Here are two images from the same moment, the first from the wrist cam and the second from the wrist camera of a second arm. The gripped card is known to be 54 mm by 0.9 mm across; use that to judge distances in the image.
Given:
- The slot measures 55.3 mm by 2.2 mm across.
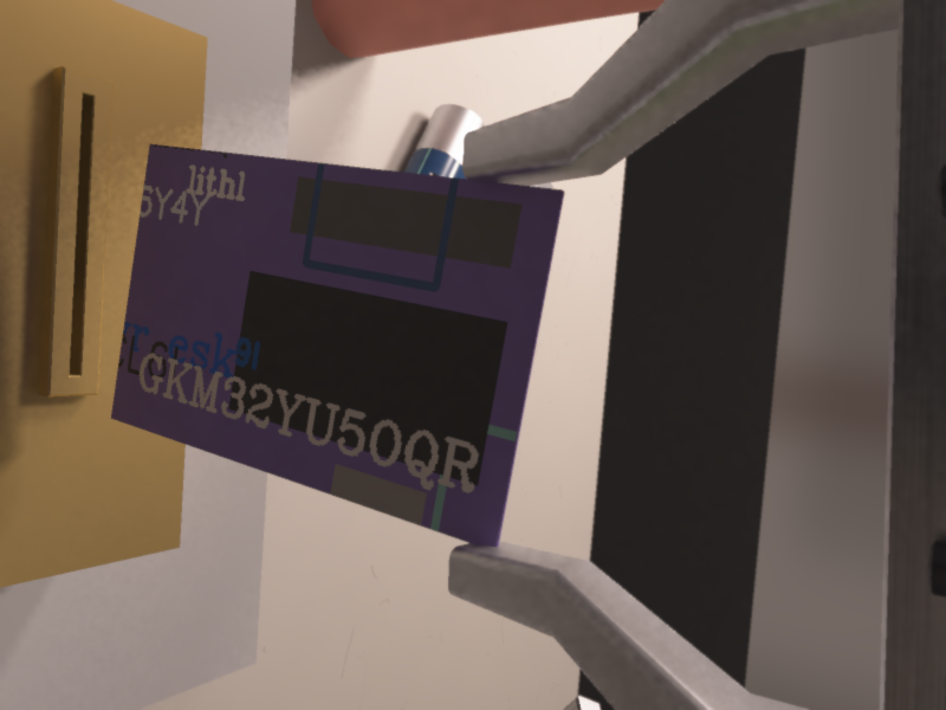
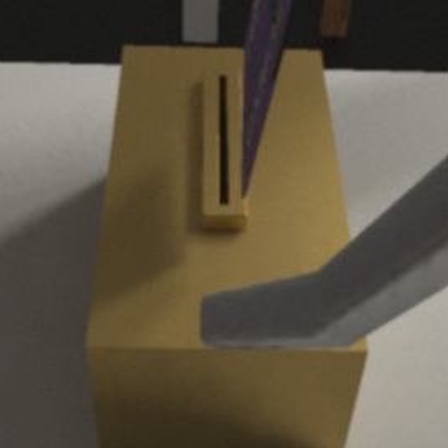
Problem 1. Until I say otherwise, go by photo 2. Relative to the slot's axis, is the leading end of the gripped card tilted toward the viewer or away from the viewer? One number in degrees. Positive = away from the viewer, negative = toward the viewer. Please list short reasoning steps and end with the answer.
If it were straight, the gripped card would be seen about 58° from end-on
It's seen about 52° from end-on
Its tail end leans 58 - 52 = 6° toward the viewer, so its leading end points away from the viewer
Answer: +6

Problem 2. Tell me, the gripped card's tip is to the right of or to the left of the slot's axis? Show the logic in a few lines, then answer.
Leading end at (244, 116), slot at (223, 134)
Gap along the axis ≈ 10.5 mm
Pushed straight in, it lands at (242, 155)
Its miss has a component of 19.9 px to the right
Scale that way ≈ 4.08 px/mm
Offset = 19.9 / 4.08 = 4.9 mm
Answer: right

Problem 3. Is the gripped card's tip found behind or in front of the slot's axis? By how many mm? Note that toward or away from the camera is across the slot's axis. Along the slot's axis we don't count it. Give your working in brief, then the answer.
Photo 2: leading end at (244, 116), slot at (223, 134)
Photo 1: leading end at (131, 283), slot at (81, 236)
Let g be the gap along the axis, d the offset away from photo 2's camera, and s the offset to the right in photo 2
s ≈ 4.9 mm
In photo 2 it looks 4.2 mm out along the axis: 0.83 g + 0.55 d - 0.01 s = 4.2
In photo 1 it looks 9.0 mm across the axis (down is positive): -0.99 d + 0.17 s = 9.0
Solving: g = 10.6 mm, d = -8.2 mm
Answer: 8.2 mm in front

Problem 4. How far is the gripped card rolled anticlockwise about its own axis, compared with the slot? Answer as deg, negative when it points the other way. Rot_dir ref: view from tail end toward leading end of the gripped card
-1

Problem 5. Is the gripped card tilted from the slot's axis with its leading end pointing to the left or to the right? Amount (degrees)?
8 degrees left

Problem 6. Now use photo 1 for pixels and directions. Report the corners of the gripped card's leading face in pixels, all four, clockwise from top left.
(147, 150), (151, 152), (114, 411), (111, 411)

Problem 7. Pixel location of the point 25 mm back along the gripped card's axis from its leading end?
(225, 304)

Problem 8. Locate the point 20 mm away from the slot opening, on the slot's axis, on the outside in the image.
(140, 236)

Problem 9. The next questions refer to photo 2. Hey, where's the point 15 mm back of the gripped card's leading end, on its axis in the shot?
(257, 60)

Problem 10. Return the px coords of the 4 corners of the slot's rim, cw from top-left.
(217, 75), (226, 75), (229, 204), (219, 204)

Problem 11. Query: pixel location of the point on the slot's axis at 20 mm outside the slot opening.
(226, 58)

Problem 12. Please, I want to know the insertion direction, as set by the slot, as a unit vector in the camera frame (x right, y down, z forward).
[-0.03, 0.63, 0.77]

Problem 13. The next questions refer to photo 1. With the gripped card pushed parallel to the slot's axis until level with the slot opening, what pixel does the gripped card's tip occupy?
(101, 281)
